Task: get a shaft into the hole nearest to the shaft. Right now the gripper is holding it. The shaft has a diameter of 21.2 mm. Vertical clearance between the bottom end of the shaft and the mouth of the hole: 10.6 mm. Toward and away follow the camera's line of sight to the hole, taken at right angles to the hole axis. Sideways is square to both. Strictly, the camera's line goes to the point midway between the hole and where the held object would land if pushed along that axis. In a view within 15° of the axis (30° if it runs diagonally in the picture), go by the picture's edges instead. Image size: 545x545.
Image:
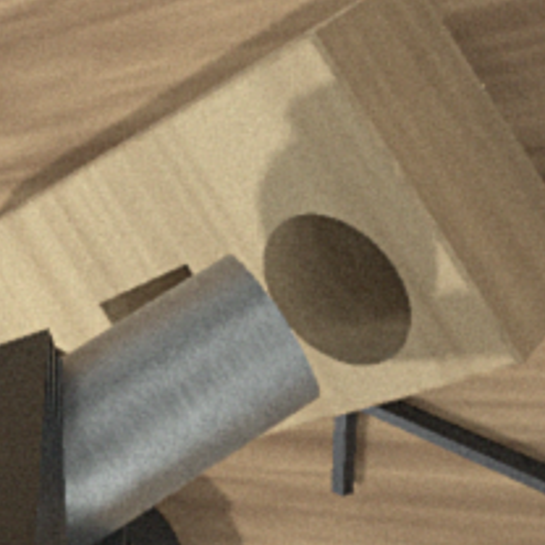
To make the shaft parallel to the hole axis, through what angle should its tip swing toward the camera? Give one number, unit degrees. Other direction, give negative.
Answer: -32
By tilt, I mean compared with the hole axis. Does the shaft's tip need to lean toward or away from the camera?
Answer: It needs to lean away from the camera.
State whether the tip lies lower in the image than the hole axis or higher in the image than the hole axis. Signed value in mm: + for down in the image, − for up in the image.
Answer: -2.1
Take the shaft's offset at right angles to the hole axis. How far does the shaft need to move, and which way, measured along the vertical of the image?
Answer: 2.1 mm toward the bottom
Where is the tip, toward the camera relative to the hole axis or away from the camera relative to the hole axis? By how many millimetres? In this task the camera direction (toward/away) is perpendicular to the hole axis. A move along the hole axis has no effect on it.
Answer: Away, 1.9 mm
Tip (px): (271, 325)
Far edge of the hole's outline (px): (291, 329)
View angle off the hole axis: 46 deg
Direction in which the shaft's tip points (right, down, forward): [0.85, -0.50, 0.16]
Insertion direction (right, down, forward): [0.63, -0.39, 0.68]
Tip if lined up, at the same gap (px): (290, 331)
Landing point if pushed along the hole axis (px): (316, 285)
